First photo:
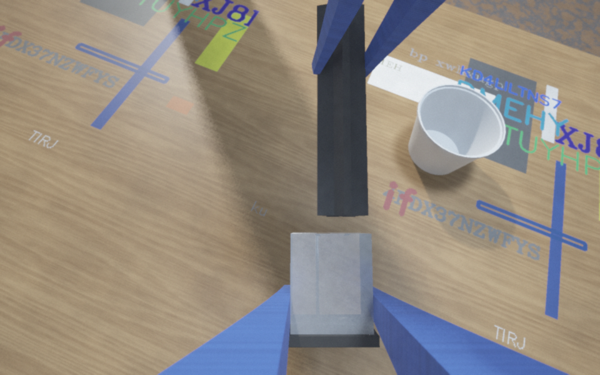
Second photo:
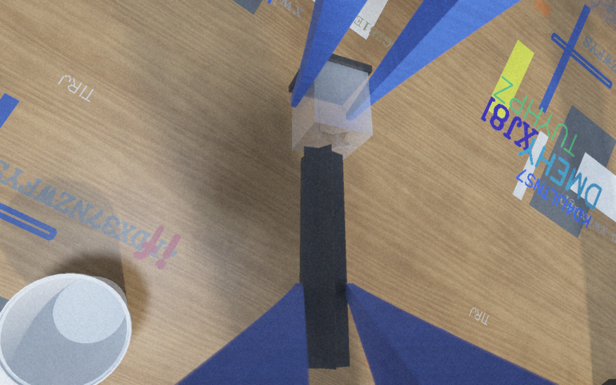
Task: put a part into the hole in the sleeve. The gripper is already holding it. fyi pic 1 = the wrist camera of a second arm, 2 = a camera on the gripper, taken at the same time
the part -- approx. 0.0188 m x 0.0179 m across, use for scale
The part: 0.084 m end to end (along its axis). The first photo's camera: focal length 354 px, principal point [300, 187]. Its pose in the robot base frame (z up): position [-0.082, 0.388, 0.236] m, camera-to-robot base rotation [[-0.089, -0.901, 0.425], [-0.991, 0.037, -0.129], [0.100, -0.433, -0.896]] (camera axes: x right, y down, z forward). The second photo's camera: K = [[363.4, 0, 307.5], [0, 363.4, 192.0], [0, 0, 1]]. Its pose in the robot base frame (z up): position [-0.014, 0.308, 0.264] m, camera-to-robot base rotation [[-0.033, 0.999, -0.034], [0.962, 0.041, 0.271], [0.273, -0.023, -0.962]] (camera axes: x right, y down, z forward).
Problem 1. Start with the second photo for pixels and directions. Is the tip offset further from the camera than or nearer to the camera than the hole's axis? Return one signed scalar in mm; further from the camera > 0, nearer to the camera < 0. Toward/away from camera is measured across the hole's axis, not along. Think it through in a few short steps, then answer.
The second photo: tip at [320, 153], hole at [330, 142]
The first photo: tip at [342, 215], hole at [328, 233]
Let g be the gap along the axis, d the offset away from the second photo's camera, and s the offset to the right in the second photo
s ≈ -4.7 mm
In the second photo it looks 4.4 mm out along the axis: 0.88 g + 0.48 d + 0.01 s = 4.4
In the first photo it looks 6.5 mm out along the axis: 1.0 g + 0.01 d - 0.01 s = 6.5
Solving: g = 6.5 mm, d = -2.6 mm
Answer: -2.6

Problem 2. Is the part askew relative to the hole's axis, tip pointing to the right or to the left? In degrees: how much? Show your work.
Tip at [320, 153]
50 mm back along its center line: [321, 270]
If it were straight, that would be at [323, 269]
The difference has a component of 1.6 px to the left
At about 2.6 px/mm, that's 1.6 / 2.6 = 0.6 mm
Its back end leans asin(0.6 / 50) = 1° that way, so its tip points to the right
Answer: 1° right

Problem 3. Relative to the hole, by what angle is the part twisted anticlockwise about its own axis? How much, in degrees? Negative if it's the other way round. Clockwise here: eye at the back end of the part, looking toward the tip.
+16

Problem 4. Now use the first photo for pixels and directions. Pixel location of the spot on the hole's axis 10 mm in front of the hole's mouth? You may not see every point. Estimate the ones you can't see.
[327, 206]

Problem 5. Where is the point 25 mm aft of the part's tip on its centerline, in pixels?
[341, 150]

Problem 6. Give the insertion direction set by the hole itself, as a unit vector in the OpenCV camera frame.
[0.00, 0.99, -0.12]

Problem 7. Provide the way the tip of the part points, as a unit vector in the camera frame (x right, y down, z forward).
[-0.01, 0.99, -0.13]

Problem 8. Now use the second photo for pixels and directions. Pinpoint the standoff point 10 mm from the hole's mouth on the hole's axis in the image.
[331, 163]

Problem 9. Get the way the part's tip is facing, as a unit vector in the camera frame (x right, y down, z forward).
[0.00, -0.94, 0.35]

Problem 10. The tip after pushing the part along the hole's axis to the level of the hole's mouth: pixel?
[320, 140]

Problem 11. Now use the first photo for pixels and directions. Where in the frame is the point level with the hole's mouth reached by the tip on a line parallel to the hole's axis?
[342, 233]
